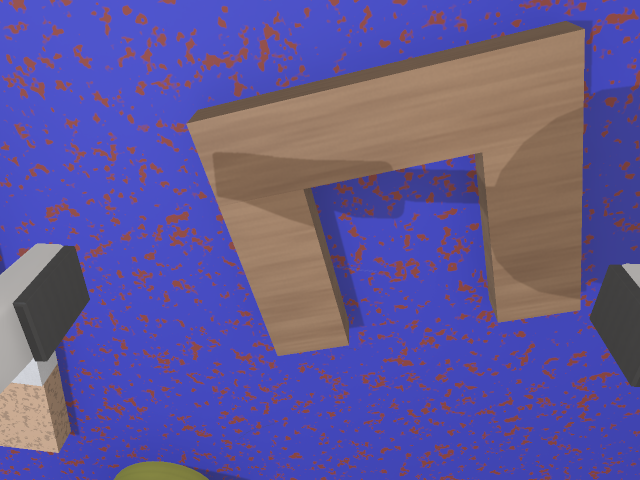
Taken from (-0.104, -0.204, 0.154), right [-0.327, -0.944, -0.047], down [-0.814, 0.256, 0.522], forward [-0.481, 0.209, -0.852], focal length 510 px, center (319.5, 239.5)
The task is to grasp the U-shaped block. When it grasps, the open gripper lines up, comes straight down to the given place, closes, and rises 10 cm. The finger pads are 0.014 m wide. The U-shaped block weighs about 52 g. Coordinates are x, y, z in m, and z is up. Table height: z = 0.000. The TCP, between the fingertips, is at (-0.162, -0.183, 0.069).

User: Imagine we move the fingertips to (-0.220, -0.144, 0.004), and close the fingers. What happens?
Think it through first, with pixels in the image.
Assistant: Open fingertips: (153, 317) and (426, 328)
Their height above the table: 0.004 m
Way in: clear.
The fingers overlap it by 0.009 m from their tips.
Width at the pads: 0.028 m
Once gripped, the pads press on it about 5° from head-on.
Weight: about 52 g
Center of mass: (395, 195), 0.063 m horizontally from the middle of where it's gripped
The pads can hold that.
Answer: It's held firmly, and lifts cleanly.

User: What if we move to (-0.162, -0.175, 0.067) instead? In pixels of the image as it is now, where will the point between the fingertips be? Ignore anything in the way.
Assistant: (299, 285)

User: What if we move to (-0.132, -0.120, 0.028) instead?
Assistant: (82, 161)

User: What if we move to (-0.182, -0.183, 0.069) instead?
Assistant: (364, 351)
